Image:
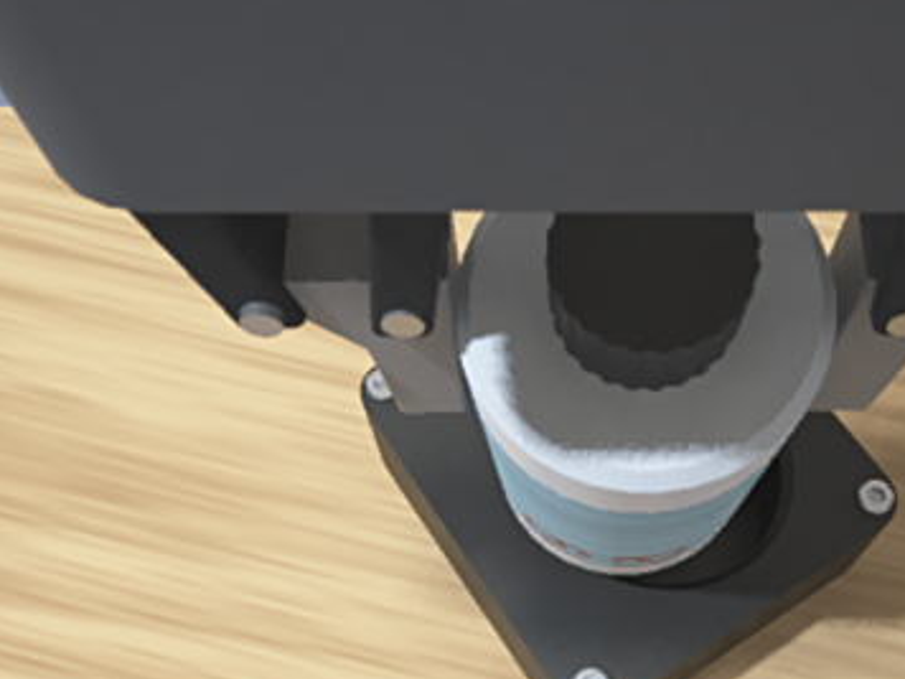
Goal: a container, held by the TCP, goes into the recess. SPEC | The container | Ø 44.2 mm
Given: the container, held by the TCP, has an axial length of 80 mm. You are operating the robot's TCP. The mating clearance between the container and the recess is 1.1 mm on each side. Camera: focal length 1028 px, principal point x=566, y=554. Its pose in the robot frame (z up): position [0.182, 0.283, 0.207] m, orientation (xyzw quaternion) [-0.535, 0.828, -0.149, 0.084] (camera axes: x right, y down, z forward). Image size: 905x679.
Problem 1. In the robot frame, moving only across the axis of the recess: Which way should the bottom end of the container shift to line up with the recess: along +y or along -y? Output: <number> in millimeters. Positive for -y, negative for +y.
10.6
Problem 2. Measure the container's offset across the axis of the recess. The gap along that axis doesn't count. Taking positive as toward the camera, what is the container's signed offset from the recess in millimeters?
+6.4 mm
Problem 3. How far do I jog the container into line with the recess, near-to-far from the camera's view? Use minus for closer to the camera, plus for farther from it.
+6.4 mm
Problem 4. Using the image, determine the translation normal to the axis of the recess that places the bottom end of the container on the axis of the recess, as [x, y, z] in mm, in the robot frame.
[0.0, -10.6, 0.0]
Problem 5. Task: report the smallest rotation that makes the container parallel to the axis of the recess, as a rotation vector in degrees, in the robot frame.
[6, 9, 0]
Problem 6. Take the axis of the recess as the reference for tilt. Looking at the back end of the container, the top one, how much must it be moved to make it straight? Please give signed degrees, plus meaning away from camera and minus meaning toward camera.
+11°
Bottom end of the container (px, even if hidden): x=622, y=453
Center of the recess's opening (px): x=665, y=467
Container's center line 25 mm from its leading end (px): x=628, y=412
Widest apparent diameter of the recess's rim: 238 px
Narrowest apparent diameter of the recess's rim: 215 px
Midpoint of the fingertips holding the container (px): x=633, y=371
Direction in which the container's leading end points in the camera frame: [0.01, 0.16, 0.99]
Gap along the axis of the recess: 15.5 mm
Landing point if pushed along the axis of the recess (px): x=616, y=487
